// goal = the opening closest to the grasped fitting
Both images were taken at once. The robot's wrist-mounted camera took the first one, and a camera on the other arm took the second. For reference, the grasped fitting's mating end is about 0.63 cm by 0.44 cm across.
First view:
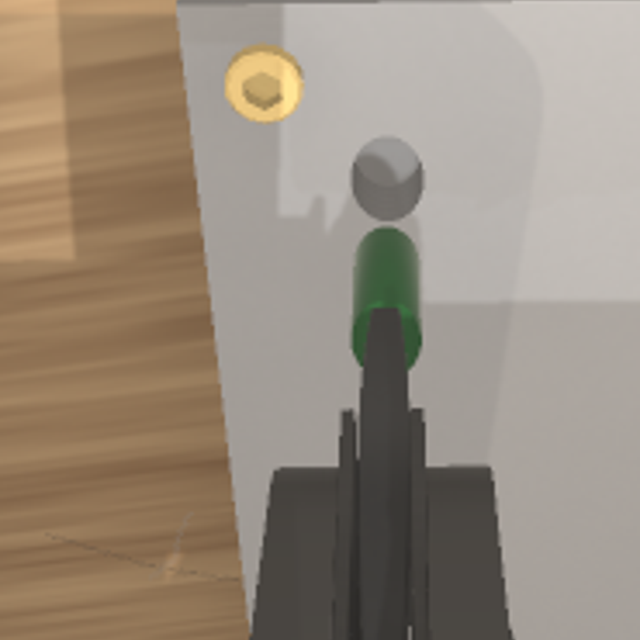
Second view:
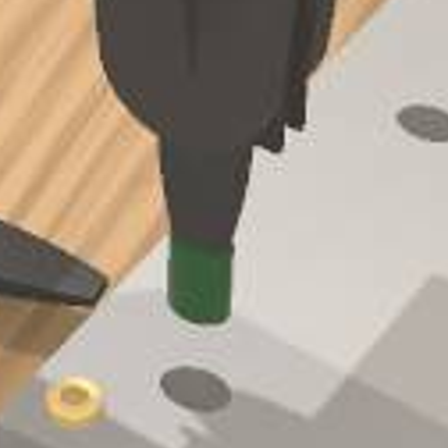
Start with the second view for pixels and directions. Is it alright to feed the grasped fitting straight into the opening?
Yes. It's lined up and straight, so guide it straight in.

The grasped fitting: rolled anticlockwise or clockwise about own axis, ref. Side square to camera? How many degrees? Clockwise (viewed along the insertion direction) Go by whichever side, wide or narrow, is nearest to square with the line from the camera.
Clockwise, 30°

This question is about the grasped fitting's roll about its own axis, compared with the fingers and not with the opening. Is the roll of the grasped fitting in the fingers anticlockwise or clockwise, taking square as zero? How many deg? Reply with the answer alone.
0°
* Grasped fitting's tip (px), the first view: [386, 263]
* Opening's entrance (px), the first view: [387, 179]
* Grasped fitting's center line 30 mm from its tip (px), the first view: [384, 599]
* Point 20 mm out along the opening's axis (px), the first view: [386, 352]
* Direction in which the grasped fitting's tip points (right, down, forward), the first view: [0.00, -0.66, 0.76]
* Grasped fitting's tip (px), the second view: [198, 307]
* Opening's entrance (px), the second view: [195, 389]
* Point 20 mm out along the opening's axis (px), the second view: [201, 229]
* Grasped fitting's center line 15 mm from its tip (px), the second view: [203, 182]
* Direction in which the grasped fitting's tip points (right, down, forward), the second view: [-0.04, 0.70, 0.72]
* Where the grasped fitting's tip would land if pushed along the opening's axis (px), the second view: [195, 389]
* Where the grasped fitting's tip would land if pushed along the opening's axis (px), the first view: [387, 179]

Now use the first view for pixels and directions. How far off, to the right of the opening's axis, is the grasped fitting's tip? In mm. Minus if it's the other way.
0.0
